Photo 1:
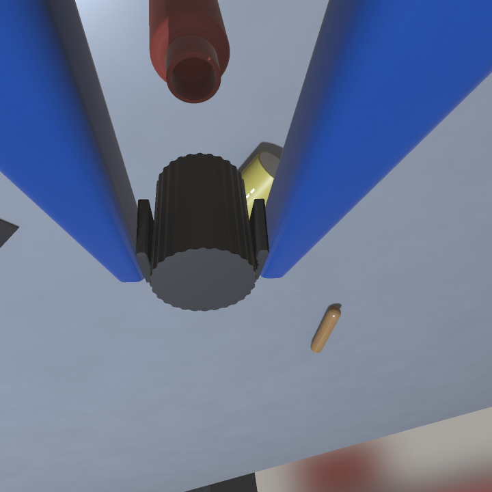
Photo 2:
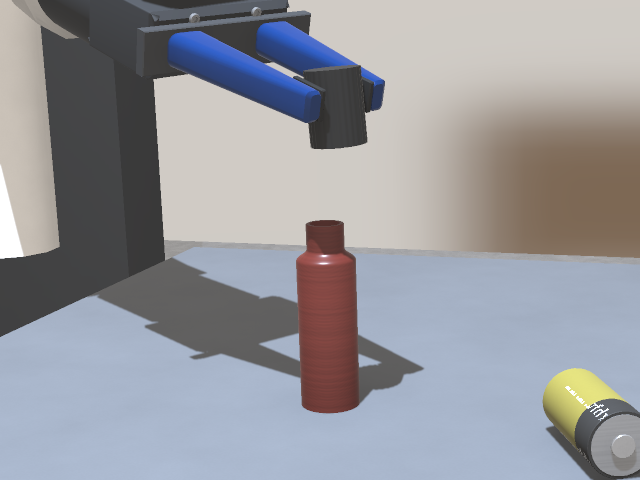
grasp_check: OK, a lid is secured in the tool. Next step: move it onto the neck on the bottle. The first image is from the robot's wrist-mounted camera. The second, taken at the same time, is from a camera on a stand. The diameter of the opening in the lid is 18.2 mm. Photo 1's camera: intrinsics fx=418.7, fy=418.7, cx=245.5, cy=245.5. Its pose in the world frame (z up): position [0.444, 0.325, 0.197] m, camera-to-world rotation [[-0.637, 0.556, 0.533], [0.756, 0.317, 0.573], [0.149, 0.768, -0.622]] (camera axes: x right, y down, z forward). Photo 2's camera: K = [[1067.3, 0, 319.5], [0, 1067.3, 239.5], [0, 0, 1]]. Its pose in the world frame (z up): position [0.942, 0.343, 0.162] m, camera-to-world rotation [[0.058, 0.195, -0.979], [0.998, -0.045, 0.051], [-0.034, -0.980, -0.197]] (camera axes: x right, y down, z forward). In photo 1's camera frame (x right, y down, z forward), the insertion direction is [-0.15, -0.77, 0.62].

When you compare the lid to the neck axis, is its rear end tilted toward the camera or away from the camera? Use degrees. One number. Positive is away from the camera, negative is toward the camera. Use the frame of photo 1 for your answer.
-2
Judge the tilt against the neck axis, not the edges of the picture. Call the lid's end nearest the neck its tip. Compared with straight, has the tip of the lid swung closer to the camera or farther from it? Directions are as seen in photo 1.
farther
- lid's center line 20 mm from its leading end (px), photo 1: (202, 244)
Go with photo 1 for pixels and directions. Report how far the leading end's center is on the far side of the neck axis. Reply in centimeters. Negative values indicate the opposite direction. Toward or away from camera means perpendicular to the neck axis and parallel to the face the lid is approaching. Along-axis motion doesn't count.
1.2
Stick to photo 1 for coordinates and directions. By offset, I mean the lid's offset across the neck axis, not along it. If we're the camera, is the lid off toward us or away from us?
away from us
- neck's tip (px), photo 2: (324, 223)
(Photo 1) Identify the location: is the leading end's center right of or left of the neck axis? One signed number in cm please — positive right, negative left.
-0.2
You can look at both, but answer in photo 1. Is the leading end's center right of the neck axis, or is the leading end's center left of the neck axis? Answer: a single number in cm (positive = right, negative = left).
-0.2
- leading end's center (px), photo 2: (339, 144)
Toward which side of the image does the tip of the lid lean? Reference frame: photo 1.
Right
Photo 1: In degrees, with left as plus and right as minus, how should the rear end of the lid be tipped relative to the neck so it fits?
-3°
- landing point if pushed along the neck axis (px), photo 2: (341, 227)
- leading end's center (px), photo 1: (201, 188)
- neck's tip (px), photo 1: (194, 79)
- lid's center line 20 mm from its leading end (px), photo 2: (334, 96)
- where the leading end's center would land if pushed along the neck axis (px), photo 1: (192, 115)
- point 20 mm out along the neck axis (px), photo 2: (323, 177)
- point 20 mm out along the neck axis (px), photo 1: (199, 118)
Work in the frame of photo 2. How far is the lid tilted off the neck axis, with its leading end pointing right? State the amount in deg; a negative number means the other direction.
4
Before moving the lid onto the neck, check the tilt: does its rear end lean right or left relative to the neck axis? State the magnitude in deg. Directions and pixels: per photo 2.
4 degrees left
